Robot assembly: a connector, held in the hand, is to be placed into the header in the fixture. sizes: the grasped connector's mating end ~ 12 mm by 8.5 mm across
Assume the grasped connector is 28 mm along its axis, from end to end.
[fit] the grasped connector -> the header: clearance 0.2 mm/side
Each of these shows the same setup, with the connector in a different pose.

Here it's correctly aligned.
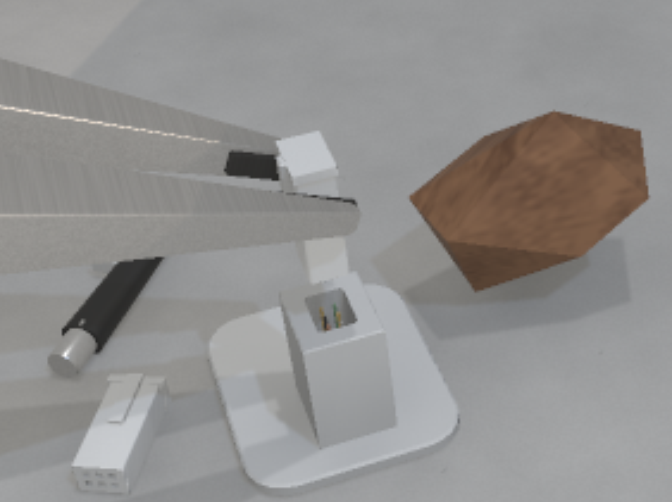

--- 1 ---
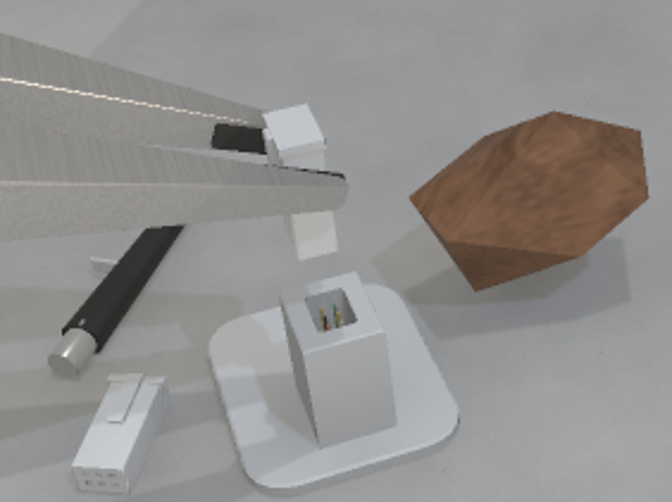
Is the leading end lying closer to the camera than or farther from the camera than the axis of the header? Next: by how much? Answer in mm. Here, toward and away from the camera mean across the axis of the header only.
0.2 mm closer
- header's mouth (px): (330, 309)
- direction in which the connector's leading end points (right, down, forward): [0.05, 0.76, 0.65]

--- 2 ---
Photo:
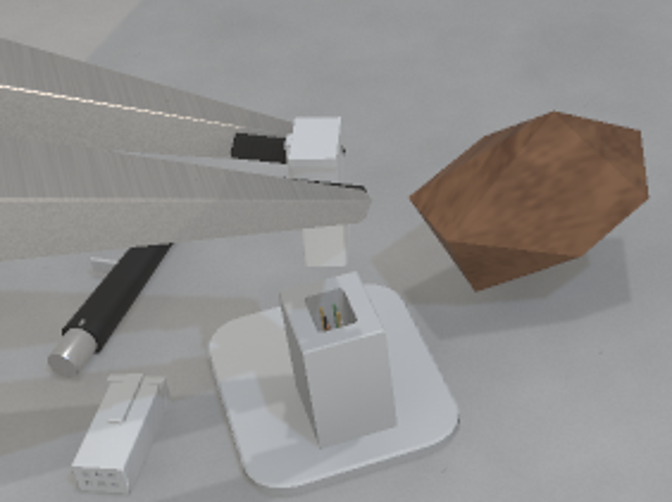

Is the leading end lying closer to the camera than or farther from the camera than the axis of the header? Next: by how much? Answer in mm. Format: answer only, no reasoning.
1.4 mm closer
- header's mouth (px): (330, 309)
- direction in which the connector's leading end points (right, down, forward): [0.02, 0.74, 0.67]
